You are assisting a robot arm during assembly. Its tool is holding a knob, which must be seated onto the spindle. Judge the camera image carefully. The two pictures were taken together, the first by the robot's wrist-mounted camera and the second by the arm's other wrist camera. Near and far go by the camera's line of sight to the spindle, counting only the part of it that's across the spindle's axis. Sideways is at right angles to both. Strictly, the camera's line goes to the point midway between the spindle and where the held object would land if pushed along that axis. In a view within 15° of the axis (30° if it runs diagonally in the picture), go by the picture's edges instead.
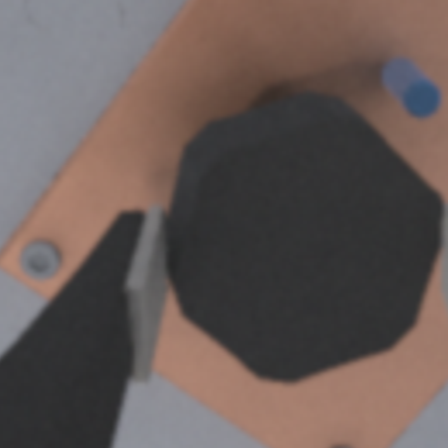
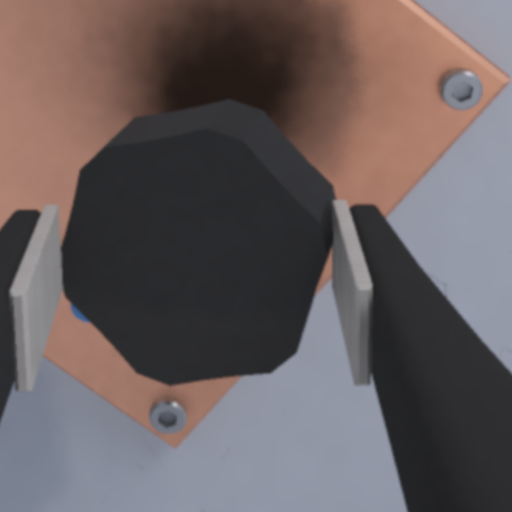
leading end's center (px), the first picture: x=287, y=219
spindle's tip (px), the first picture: x=423, y=100
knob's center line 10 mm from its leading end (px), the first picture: x=306, y=246
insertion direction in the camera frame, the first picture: [-0.06, -0.32, 0.95]
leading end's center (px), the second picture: x=212, y=221
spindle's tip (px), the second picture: x=87, y=308
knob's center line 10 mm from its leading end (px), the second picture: x=194, y=250
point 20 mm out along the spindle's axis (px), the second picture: x=60, y=388
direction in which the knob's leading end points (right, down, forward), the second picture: [0.21, -0.21, 0.95]
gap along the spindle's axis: 3 mm
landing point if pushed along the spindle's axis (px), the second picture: x=213, y=212
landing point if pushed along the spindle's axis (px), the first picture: x=286, y=213
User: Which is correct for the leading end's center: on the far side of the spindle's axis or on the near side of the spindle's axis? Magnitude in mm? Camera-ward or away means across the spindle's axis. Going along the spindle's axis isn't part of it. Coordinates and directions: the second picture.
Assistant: near side, 19 mm
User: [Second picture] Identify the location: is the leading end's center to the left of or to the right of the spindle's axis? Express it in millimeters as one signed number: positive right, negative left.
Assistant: 14
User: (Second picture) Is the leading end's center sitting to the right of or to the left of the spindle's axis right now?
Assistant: right
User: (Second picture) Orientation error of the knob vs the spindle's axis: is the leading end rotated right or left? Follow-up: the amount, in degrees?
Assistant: right, 10°
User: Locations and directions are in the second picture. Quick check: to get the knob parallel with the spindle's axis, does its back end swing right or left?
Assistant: right
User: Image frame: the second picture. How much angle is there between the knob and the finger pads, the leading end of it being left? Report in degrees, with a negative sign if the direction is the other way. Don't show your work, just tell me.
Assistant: -13
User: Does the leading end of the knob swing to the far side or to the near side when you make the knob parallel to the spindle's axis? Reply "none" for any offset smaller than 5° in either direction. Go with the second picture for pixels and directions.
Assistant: none
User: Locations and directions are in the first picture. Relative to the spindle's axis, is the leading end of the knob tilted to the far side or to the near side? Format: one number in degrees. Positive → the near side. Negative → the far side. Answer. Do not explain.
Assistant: 7
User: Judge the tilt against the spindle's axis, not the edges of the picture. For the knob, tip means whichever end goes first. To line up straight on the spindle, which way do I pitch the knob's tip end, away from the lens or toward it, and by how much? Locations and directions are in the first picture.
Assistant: Away from the lens, 7°
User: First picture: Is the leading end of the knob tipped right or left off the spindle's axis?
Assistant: left
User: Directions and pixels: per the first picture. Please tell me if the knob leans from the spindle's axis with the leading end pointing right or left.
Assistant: left
